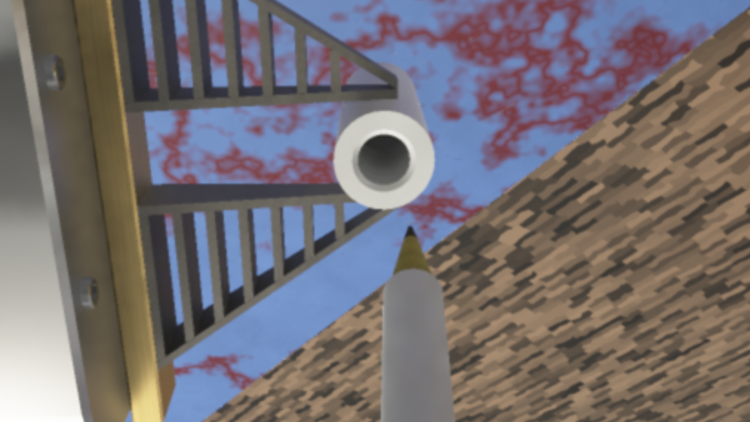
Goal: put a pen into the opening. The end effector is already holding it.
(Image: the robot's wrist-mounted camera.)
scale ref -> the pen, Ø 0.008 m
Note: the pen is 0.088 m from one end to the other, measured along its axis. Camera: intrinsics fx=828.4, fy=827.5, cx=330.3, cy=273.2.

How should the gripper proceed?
Tilt the pen's tail end 3° right and 9° toward the camera, pivoting on its leading end. Move the pen 2.9 mm left and 8.5 mm toward the camera. Then slide it straight in.
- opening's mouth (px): (384, 161)
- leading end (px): (410, 227)
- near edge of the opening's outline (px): (380, 135)
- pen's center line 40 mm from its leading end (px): (416, 397)
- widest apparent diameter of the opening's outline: 53 px
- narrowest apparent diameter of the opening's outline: 51 px
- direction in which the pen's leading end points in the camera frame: [0.06, -0.52, 0.85]
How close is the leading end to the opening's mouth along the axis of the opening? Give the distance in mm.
Hard to tell from nearly end-on: probably 0 to 12 mm. A side view would help.
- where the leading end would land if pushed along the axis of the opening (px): (407, 209)
